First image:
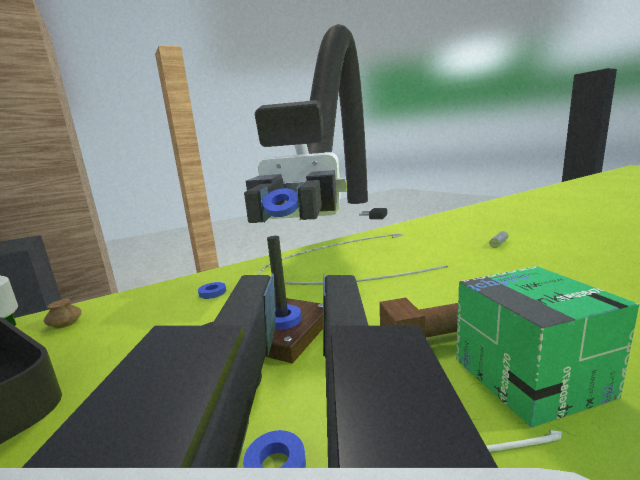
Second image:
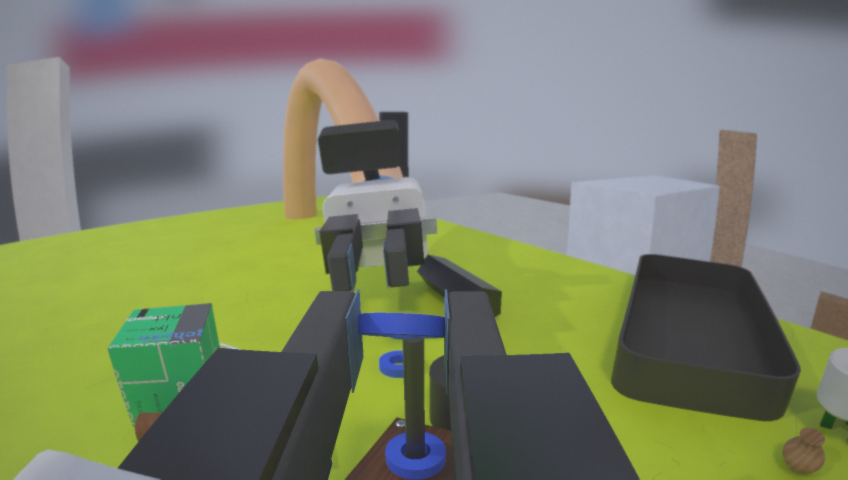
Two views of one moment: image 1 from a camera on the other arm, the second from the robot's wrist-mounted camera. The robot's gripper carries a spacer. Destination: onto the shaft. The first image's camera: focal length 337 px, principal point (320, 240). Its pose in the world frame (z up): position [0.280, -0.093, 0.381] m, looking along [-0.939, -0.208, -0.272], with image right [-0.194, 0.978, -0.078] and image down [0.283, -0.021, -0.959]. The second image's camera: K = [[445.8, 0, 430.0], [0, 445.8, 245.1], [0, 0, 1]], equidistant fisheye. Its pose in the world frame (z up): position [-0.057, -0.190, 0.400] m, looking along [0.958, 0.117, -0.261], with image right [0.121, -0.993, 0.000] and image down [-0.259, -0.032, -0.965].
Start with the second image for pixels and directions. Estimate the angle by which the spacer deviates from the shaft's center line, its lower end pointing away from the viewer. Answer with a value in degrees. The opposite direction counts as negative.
-28
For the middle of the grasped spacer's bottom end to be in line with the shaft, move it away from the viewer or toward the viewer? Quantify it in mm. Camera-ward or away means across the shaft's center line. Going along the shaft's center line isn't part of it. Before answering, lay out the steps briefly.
The second image: lower end at (401, 336), shaft at (413, 337)
The first image: lower end at (282, 205), shaft at (273, 237)
Let g be the gap along the axis, d the offset away from the second image's camera, and s the offset to the right in the second image
s ≈ -3.8 mm
In the second image it looks 0.3 mm out along the axis: 0.89 g + 0.45 d + 0.01 s = 0.3
In the first image it looks 21.2 mm out along the axis: 0.97 g - 0.25 d + 0.05 s = 21.2
Solving: g = 14.7 mm, d = -28.4 mm
Answer: 28.4 mm away
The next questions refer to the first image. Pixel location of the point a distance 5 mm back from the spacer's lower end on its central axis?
(280, 200)
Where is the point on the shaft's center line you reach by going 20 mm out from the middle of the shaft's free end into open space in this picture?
(269, 206)
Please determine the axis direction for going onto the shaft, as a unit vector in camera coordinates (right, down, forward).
[0.08, 0.96, 0.27]
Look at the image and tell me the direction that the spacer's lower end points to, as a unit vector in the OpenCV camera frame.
[0.13, 0.71, 0.69]
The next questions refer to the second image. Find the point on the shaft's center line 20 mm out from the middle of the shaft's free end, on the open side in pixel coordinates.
(412, 285)
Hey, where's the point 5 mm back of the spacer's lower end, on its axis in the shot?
(402, 319)
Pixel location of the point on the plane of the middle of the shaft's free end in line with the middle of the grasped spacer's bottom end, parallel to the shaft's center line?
(402, 380)
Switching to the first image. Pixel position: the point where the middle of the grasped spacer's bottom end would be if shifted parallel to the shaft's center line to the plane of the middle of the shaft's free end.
(284, 226)
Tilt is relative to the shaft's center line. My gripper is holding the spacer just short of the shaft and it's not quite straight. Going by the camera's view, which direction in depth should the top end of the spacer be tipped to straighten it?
Away from the camera
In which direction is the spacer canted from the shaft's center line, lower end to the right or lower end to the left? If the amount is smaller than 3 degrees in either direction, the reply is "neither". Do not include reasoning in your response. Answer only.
right
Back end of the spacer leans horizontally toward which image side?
Left
